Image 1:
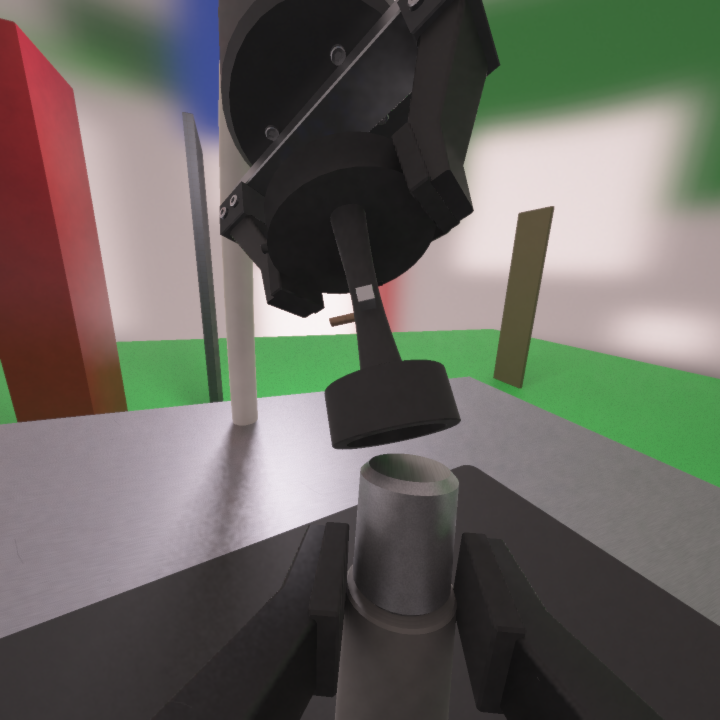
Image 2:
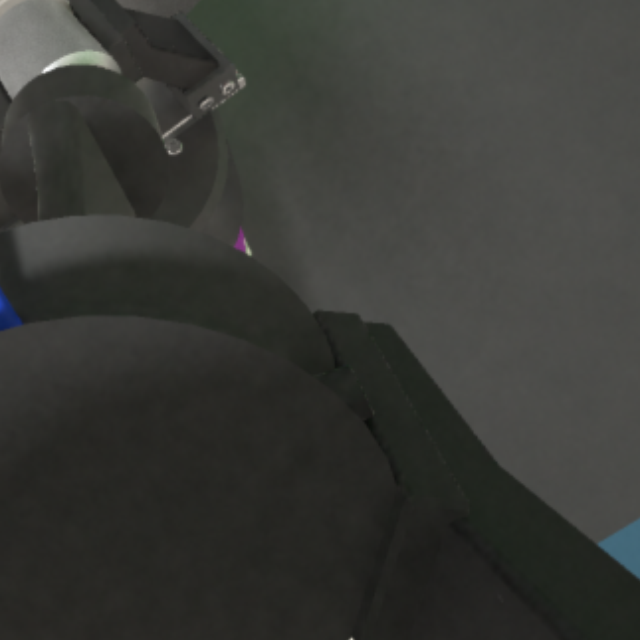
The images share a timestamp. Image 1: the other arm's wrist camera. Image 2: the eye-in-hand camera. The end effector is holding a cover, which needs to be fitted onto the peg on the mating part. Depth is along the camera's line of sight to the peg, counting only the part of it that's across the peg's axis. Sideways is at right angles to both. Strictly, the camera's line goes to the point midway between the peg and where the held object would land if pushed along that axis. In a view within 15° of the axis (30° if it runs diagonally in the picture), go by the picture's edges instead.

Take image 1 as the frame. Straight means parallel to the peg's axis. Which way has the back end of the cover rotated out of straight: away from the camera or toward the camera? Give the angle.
Away from the camera, 20°
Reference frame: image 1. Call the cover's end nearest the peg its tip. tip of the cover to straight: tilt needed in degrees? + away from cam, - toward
+20°
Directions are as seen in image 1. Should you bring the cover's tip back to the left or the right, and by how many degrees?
The left, 18°
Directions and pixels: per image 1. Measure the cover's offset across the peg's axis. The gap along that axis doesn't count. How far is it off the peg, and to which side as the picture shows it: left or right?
3.6 mm to the left
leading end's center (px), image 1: [396, 436]
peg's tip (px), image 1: [409, 466]
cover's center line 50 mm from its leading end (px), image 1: [359, 270]
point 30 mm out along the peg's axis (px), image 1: [418, 343]
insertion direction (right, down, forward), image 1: [-0.08, 1.00, 0.01]
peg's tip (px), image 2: [79, 103]
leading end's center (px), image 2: [80, 134]
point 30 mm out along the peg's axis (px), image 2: [154, 204]
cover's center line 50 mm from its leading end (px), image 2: [95, 340]
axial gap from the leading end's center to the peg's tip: 0.70 cm
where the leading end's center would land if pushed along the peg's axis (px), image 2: [65, 113]
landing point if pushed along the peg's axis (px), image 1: [394, 464]
